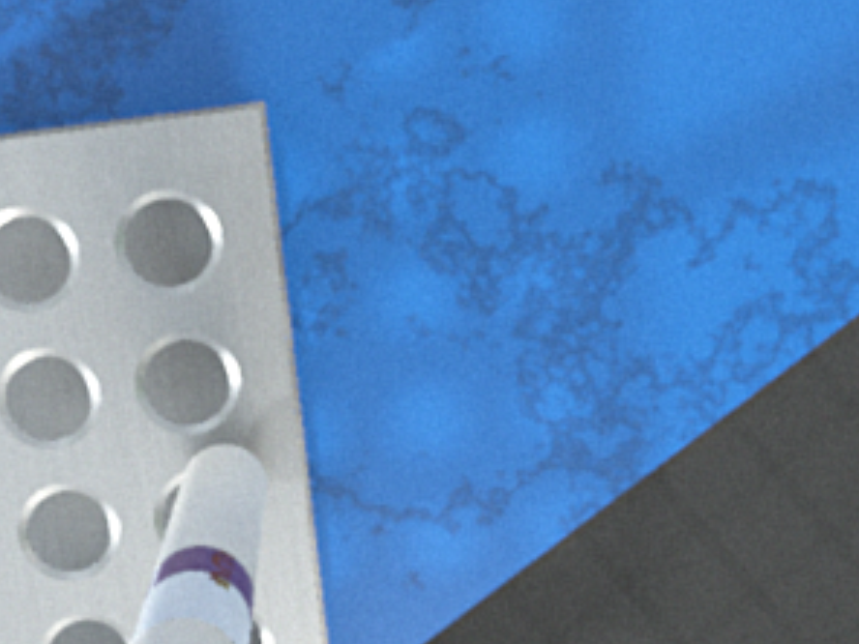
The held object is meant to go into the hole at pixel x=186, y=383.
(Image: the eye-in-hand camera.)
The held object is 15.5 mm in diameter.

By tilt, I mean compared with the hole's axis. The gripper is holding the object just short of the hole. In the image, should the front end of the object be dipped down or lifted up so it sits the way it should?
down
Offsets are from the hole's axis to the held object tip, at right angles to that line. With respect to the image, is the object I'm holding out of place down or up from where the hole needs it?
down
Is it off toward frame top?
No
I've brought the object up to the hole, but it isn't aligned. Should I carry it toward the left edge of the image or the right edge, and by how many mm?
The left edge, 7.5 mm
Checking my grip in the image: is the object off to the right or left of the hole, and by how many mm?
Right, 7.5 mm
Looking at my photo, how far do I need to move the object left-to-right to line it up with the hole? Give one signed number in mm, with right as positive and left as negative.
-7.5 mm
